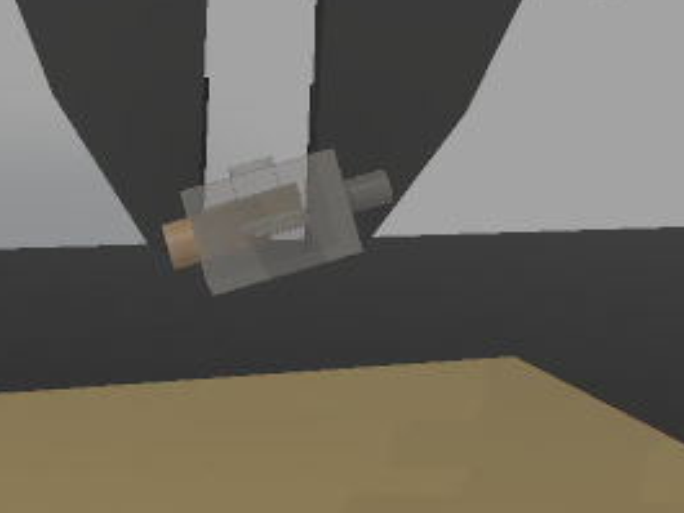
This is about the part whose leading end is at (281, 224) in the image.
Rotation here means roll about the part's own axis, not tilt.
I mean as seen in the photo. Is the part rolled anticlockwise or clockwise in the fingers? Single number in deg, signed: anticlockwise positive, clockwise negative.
+18.5
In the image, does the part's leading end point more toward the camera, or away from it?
toward
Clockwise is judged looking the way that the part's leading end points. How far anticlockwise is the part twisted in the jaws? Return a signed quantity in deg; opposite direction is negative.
-18.5
